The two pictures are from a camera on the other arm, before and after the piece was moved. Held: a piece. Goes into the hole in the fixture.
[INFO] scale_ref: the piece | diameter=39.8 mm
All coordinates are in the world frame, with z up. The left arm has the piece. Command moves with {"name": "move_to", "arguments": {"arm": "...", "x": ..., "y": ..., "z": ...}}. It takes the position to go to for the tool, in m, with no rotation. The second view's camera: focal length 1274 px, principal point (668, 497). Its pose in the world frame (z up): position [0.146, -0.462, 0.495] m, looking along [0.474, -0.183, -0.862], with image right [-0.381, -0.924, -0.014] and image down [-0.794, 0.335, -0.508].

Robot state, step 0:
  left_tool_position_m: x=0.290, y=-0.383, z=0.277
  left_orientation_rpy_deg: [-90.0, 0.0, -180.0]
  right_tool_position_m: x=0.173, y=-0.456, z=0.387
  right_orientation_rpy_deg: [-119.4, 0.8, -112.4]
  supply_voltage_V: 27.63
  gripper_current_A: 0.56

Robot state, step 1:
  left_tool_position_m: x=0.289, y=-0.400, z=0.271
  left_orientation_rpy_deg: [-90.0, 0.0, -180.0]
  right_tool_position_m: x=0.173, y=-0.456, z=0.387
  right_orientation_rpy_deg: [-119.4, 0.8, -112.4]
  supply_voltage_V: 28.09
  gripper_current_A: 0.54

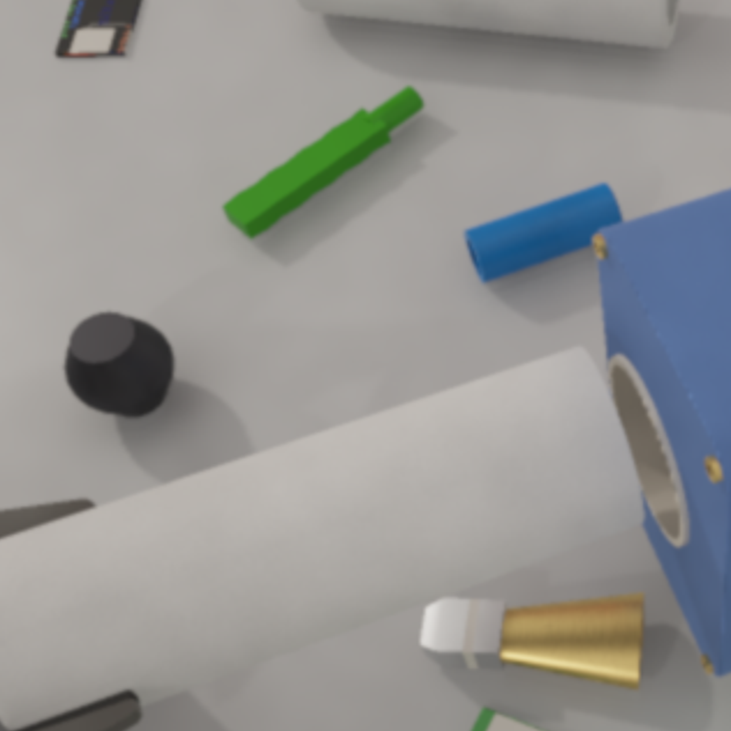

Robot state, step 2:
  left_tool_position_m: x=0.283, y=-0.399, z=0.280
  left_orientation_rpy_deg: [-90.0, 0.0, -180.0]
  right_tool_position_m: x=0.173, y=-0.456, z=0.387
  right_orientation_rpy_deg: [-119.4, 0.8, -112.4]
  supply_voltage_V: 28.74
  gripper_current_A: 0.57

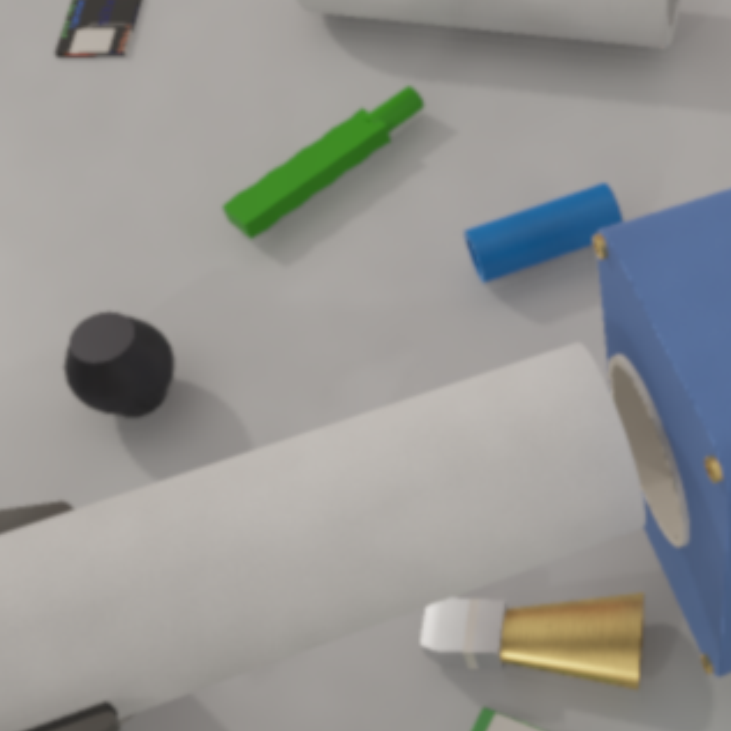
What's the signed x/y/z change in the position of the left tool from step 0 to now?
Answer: x=-0.007, y=-0.016, z=0.003
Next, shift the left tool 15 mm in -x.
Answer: {"name": "move_to", "arguments": {"arm": "left", "x": 0.268, "y": -0.399, "z": 0.280}}
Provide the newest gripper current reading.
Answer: 0.57 A
